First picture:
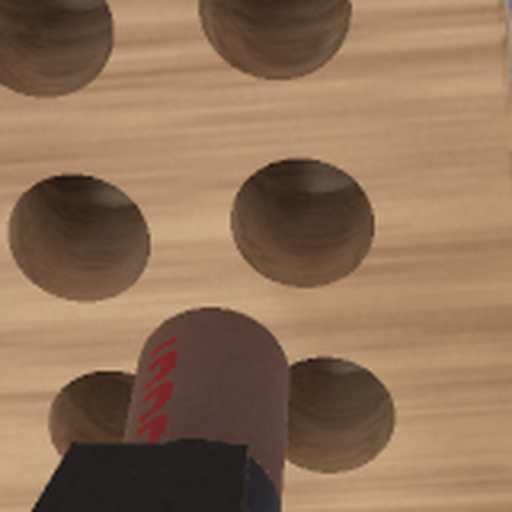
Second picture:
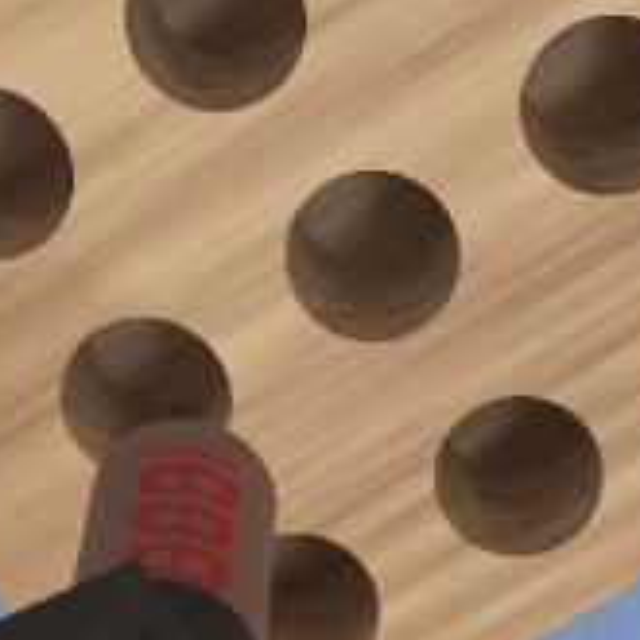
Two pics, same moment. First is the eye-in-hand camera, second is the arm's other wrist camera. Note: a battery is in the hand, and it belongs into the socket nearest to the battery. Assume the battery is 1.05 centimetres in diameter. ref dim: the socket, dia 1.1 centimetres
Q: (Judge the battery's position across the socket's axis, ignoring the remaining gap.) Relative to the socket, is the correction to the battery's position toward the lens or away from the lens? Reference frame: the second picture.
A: Away from the lens
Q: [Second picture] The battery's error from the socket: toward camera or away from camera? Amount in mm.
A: Toward camera, 2.8 mm.
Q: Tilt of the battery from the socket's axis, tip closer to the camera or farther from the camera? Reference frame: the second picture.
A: Closer
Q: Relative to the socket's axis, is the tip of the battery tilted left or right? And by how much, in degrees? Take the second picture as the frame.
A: Left, 2°
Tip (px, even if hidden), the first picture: (213, 374)
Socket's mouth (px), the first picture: (302, 224)
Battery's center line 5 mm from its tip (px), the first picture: (209, 408)
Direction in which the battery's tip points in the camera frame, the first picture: [0.01, -0.55, 0.84]
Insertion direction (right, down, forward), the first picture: [0.05, -0.62, 0.78]
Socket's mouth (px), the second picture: (146, 400)
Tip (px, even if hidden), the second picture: (184, 500)
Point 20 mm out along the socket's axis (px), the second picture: (115, 514)
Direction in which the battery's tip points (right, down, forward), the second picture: [0.01, -0.55, 0.84]
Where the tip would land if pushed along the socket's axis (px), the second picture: (212, 373)
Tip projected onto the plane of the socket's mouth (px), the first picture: (241, 218)
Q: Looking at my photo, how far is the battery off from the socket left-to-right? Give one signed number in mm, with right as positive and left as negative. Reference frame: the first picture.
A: -4.6 mm
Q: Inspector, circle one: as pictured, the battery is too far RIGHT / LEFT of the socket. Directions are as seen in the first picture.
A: Left
